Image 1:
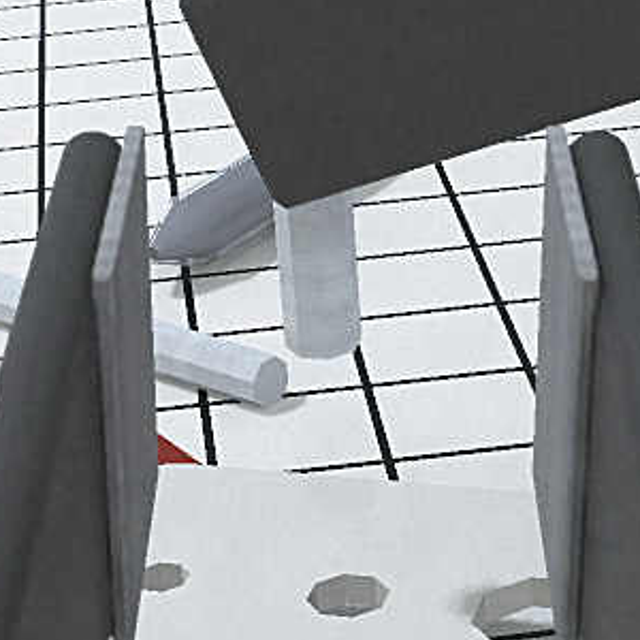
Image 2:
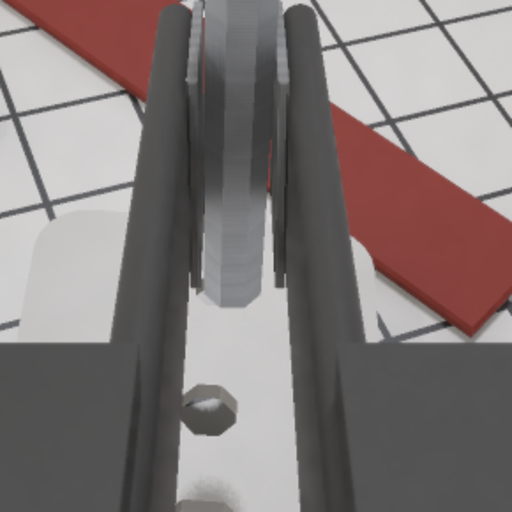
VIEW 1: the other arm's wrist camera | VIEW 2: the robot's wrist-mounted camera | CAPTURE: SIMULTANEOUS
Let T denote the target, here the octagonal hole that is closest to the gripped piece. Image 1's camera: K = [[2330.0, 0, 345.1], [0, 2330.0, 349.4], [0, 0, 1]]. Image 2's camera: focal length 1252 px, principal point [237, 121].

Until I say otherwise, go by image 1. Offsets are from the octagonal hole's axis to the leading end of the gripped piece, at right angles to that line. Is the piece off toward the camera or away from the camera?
away from the camera
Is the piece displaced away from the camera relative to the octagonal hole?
Yes
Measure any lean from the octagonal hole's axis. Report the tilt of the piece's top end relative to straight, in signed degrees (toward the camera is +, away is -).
+3°
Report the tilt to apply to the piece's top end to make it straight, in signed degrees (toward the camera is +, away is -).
-3°
